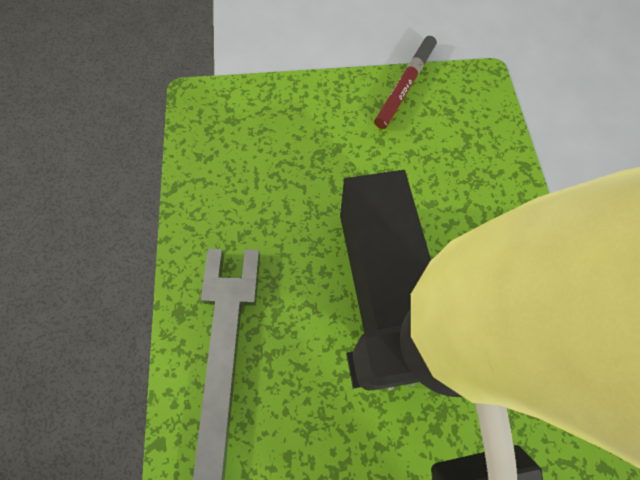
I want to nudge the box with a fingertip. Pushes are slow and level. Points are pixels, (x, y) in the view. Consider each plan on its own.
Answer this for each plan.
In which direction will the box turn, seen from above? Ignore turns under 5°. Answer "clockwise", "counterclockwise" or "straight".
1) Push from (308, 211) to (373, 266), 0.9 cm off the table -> clockwise
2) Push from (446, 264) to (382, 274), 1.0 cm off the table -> straight
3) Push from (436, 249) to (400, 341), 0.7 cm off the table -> clockwise
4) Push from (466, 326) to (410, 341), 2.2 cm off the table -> clockwise
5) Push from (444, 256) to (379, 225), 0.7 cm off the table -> counterclockwise
